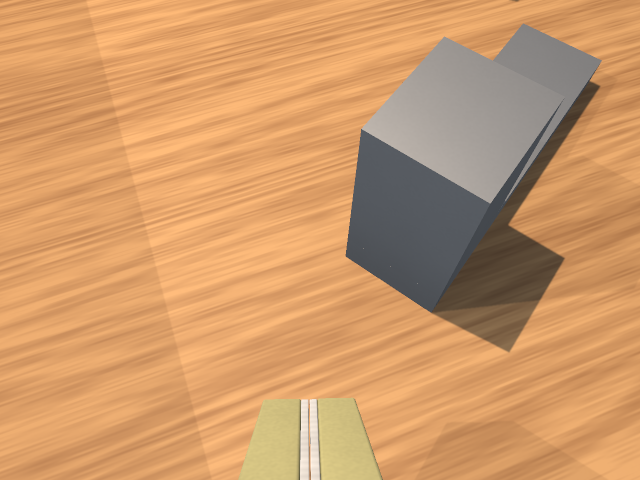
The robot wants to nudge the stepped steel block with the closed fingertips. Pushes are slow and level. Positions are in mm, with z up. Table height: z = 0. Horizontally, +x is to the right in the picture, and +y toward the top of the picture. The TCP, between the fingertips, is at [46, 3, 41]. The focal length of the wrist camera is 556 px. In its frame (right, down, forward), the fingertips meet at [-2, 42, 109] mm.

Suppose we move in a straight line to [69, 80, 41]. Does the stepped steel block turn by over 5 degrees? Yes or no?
Yes

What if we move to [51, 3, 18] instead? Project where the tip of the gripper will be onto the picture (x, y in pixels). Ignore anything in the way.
[333, 466]

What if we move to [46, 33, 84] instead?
[311, 206]

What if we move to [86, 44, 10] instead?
[453, 310]
